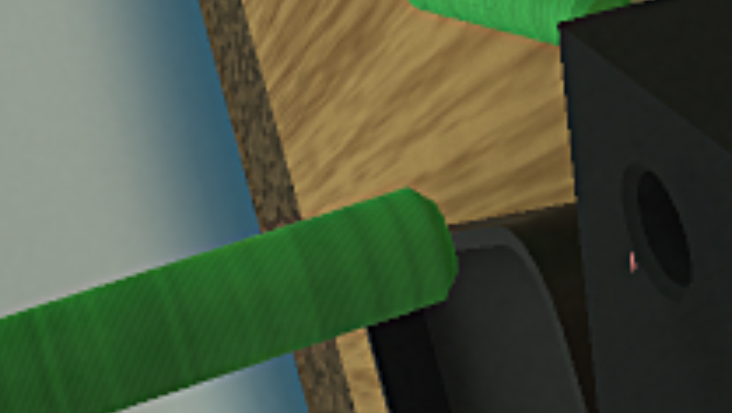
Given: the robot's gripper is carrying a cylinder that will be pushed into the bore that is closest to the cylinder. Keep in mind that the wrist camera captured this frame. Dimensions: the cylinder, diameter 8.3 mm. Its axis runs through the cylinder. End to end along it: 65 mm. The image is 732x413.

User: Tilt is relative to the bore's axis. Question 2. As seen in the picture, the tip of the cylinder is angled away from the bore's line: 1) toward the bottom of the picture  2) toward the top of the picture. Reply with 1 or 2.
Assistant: 2

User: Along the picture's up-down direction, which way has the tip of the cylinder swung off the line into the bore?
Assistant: Upward

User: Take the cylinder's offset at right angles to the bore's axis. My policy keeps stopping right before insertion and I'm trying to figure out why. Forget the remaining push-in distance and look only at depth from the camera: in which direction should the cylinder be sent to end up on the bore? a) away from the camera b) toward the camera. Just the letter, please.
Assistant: a

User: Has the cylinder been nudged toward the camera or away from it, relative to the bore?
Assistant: Toward it

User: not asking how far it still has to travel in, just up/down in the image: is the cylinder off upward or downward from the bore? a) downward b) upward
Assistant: b

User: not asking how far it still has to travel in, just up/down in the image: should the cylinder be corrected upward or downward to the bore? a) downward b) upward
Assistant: a
